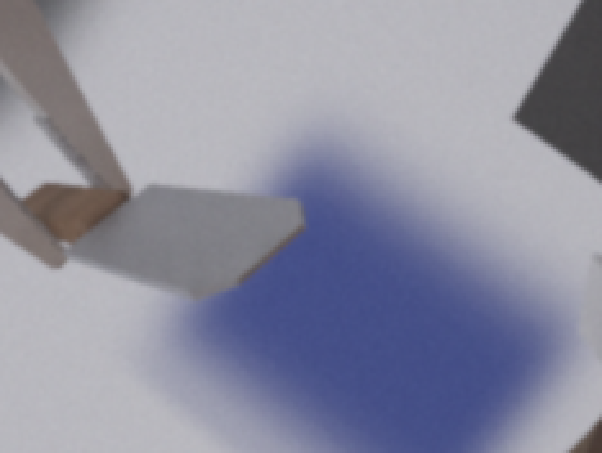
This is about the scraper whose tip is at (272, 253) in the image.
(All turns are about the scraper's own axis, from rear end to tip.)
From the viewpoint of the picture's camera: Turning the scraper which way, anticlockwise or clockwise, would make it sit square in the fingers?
Anticlockwise

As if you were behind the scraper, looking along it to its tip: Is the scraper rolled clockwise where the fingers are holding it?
No
